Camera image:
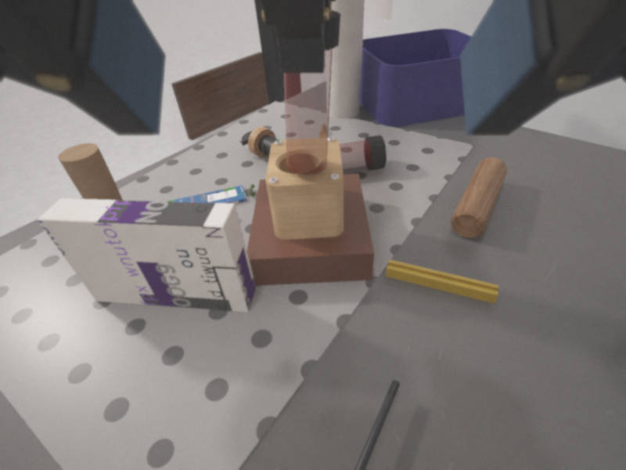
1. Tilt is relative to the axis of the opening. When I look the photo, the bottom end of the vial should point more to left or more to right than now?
right

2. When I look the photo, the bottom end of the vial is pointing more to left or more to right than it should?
left

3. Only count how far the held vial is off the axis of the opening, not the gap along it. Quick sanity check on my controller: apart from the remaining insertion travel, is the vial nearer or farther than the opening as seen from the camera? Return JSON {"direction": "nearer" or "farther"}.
{"direction": "nearer"}

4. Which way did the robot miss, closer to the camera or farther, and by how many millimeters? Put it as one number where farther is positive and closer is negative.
-11 mm

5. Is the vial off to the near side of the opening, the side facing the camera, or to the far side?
near

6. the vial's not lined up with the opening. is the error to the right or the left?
to the right

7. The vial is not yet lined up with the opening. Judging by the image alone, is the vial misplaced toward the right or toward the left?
Toward the right
